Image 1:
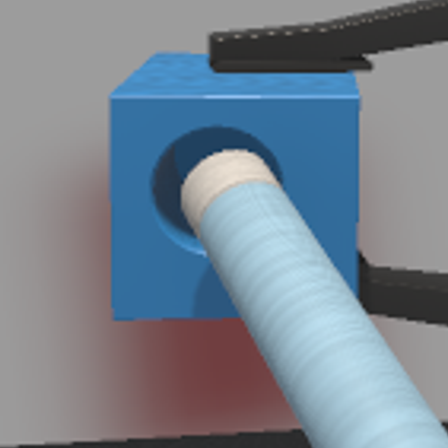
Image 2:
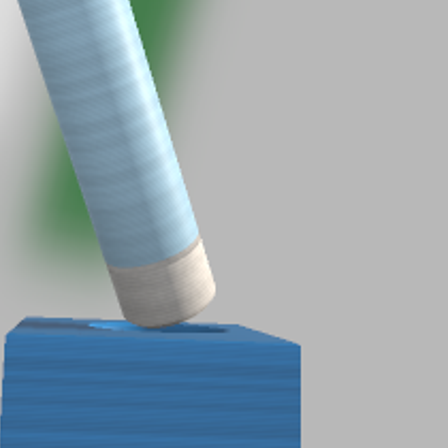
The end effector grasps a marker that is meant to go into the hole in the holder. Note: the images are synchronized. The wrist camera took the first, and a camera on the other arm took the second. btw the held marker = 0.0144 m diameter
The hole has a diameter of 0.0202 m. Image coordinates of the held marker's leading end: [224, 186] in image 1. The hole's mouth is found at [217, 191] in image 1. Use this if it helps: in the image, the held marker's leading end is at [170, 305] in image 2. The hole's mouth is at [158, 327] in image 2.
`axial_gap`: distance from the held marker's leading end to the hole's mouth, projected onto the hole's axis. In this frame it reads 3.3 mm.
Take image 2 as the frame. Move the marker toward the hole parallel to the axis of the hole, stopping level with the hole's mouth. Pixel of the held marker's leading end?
[170, 328]
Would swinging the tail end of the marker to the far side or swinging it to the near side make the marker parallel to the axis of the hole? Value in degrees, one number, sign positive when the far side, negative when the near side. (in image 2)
26
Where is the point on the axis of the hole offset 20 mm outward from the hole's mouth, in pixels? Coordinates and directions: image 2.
[162, 194]
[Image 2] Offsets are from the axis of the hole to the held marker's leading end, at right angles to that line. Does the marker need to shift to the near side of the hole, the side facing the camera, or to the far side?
far
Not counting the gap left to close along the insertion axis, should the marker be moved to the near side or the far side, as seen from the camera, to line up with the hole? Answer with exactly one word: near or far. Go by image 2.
far
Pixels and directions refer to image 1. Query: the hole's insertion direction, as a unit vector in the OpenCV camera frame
[-0.14, -0.14, 0.98]
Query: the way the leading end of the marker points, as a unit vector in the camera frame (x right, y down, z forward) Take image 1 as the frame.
[-0.49, -0.47, 0.74]
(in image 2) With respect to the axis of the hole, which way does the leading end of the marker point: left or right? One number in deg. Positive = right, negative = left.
18
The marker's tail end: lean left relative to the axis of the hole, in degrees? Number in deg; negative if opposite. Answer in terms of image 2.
18
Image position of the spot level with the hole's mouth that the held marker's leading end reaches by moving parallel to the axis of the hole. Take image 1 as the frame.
[225, 181]
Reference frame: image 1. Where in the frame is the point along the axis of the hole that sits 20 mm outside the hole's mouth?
[206, 223]
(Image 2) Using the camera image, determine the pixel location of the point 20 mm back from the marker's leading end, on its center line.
[131, 183]
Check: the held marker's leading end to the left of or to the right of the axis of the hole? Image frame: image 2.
right
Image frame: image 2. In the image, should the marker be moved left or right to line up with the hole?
Left
